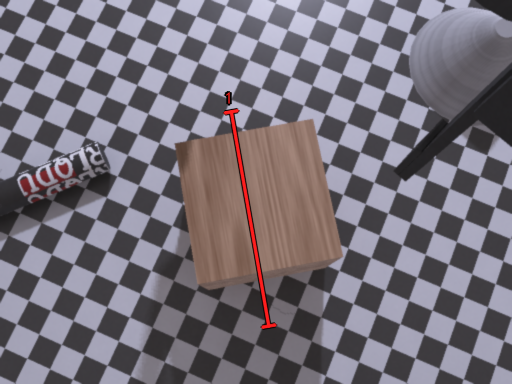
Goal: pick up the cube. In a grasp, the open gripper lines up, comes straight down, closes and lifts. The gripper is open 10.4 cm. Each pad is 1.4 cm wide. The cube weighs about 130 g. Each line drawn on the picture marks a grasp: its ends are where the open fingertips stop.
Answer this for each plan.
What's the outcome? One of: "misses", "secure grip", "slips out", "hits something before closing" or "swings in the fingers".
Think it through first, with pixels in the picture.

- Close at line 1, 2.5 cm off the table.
Open fingertips: [231, 111] and [268, 326]
Way in: clear.
The fingers overlap it by 3.5 cm from their tips.
Width at the pads: 5.9 cm
Once gripped, the pads press on it head-on.
Weight: about 130 g
Center of mass: [256, 211], 0.4 cm horizontally from the middle of where it's gripped
The pads can hold that.
Answer: secure grip
